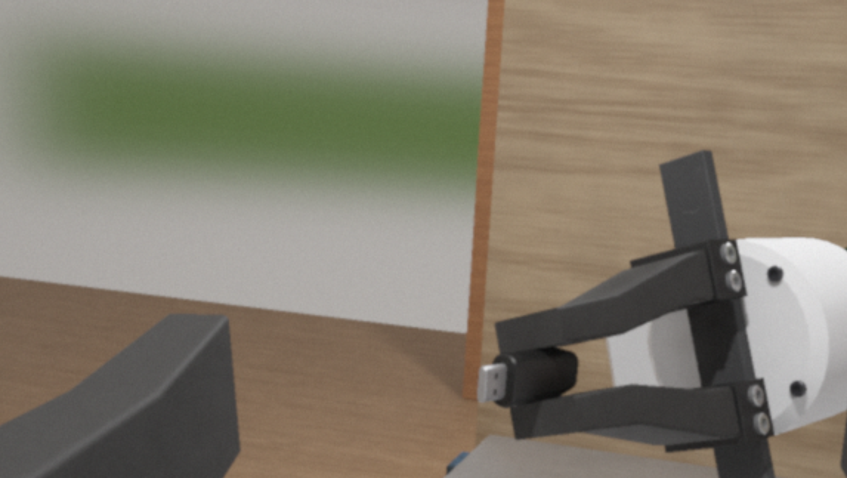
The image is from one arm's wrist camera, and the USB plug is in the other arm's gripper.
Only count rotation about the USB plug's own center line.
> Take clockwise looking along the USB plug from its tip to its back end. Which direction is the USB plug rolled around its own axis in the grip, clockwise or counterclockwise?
Clockwise
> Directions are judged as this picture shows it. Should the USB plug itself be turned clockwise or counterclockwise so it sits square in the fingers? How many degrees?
Counterclockwise, 20°
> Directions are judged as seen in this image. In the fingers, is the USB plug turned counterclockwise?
No
